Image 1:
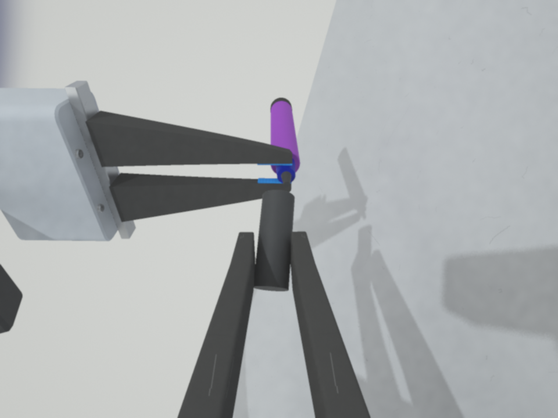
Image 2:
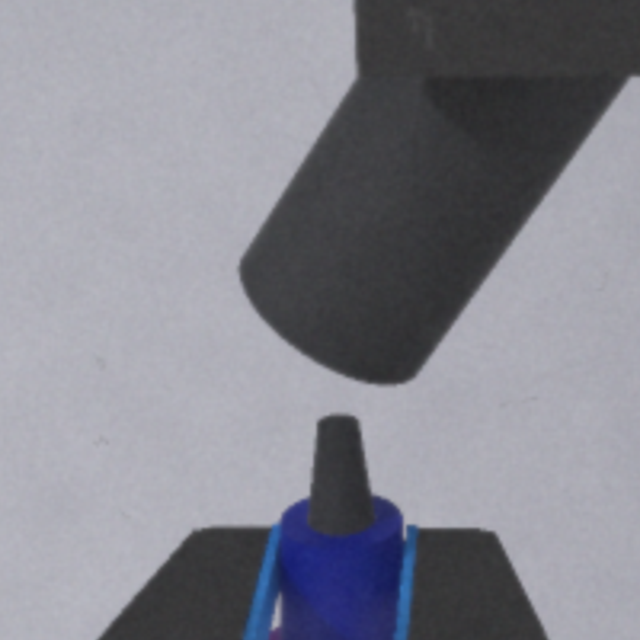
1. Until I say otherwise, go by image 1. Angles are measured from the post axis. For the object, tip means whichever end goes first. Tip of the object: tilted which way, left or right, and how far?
7° to the right
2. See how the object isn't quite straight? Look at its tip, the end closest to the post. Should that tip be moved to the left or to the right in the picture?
Left
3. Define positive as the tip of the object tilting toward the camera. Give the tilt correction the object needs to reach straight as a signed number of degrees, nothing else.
-33
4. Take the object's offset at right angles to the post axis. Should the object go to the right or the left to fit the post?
It should go to the right.
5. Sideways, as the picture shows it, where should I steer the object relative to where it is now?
Further right
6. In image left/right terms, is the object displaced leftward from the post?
Yes
